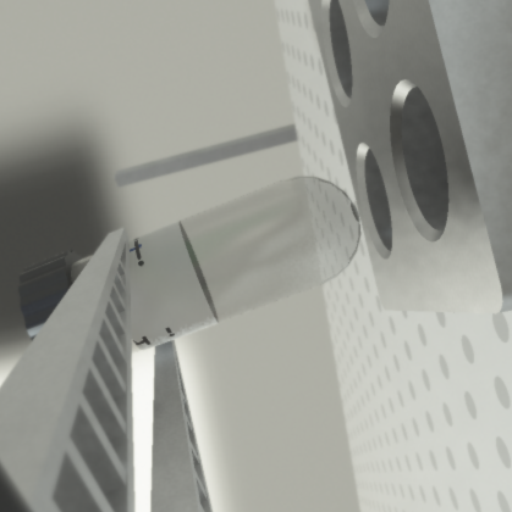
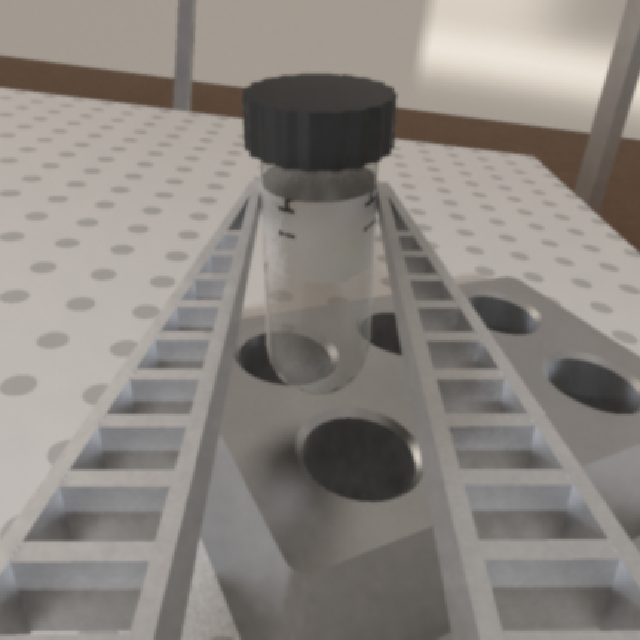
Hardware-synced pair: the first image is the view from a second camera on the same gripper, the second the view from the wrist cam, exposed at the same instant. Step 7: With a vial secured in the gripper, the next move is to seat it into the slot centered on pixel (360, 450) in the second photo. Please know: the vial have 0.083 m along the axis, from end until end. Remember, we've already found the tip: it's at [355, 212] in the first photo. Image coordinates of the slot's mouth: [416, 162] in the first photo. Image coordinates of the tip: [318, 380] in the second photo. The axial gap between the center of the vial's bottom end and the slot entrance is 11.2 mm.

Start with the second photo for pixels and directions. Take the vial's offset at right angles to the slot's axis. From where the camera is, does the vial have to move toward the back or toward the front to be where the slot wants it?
front

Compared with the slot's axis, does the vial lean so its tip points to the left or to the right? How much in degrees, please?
6° right

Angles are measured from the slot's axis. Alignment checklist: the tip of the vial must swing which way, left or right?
left

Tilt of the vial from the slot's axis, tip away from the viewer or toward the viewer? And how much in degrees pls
5° away
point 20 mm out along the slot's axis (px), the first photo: [321, 185]
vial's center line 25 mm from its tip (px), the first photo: [258, 248]
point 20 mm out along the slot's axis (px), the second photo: [371, 388]
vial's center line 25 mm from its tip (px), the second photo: [318, 306]
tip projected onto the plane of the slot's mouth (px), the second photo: [313, 413]
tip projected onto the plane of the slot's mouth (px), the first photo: [402, 200]

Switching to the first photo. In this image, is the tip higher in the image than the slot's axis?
no
